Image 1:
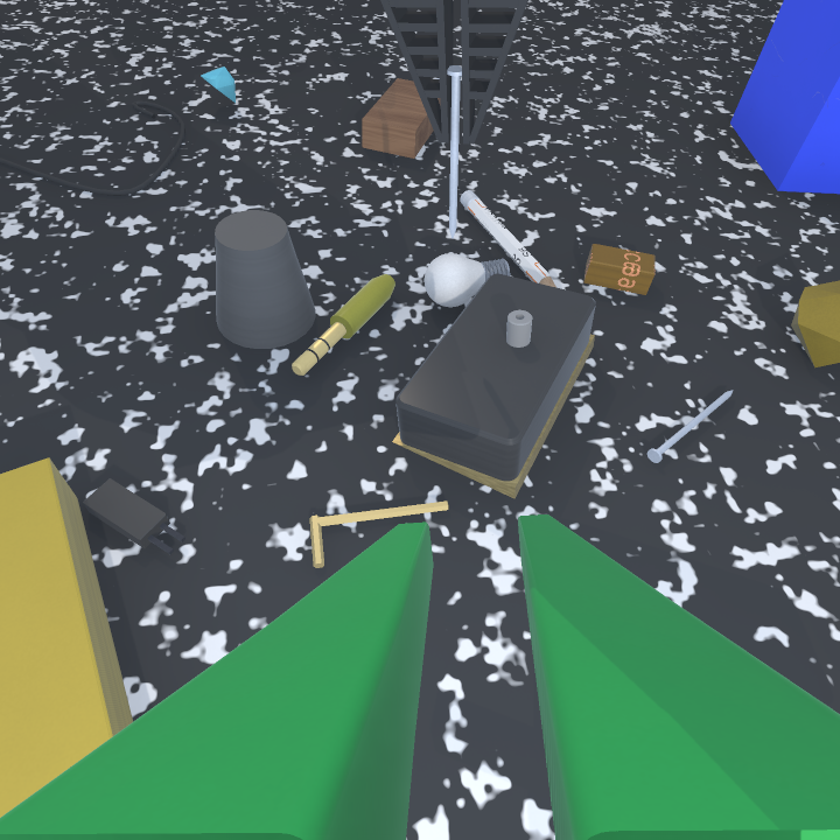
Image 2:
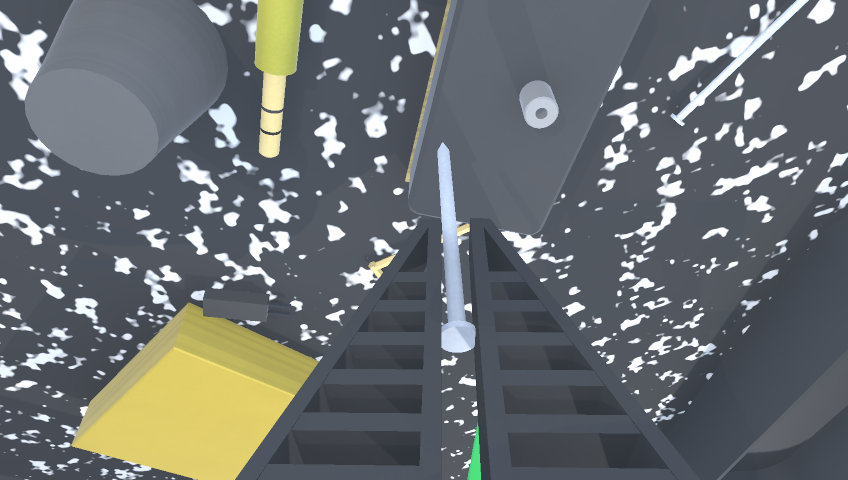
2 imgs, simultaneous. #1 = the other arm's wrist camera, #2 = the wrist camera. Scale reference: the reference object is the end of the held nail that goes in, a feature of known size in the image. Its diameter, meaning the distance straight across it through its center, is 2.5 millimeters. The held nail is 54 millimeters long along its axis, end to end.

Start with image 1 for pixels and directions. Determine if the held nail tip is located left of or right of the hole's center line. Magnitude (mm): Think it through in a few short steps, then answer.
Leading end at (452, 238), hole at (520, 316)
Gap along the axis ≈ 25.9 mm
Pushed straight in, it lands at (453, 299)
Its miss has a component of 66.8 px left
Scale that way ≈ 2.72 px/mm
Offset = 66.8 / 2.72 = 24.6 mm
Answer: 24.6 mm left

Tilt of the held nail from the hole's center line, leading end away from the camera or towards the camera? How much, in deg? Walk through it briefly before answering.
If it were straight, the held nail would be seen about 59° from end-on
It's seen about 59° from end-on
Its tail end leans 59 - 59 = 0°
Answer: 0°

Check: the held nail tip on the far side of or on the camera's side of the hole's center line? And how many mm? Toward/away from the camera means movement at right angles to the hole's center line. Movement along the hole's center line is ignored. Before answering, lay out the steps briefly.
Image 1: leading end at (452, 238), hole at (520, 316)
Image 2: leading end at (442, 143), hole at (541, 113)
Let g be the gap along the axis, d the offset away from image 1's camera, and s the offset to the right in image 1
s ≈ -24.6 mm
In image 1 it looks 25.5 mm out along the axis: 0.79 g + 0.61 d + 0.04 s = 25.5
In image 2 it looks -1.6 mm out along the axis: 0.47 g - 0.86 d + 0.21 s = -1.6
Solving: g = 25.8 mm, d = 10.0 mm
Answer: 10.0 mm to the far side

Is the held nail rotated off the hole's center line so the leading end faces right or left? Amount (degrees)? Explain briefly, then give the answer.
Leading end at (452, 238)
50 mm back along its center line: (456, 83)
If it were straight, that would be at (449, 83)
The difference has a component of 6.5 px right
At about 3.48 px/mm, that's 6.5 / 3.48 = 1.9 mm
Its tail end leans asin(1.9 / 50) = 2° that way, so its leading end points left
Answer: 2° left
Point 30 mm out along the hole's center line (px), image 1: (525, 243)
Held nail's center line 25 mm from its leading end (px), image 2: (448, 212)
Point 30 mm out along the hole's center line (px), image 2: (562, 176)
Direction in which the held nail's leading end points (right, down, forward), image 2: [-0.01, -0.64, 0.77]
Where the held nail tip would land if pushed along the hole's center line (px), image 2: (442, 93)

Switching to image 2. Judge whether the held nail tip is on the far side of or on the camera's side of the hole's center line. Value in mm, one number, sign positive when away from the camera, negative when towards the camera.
-11.5

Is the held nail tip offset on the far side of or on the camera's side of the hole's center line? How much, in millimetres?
11.5 mm to the camera's side
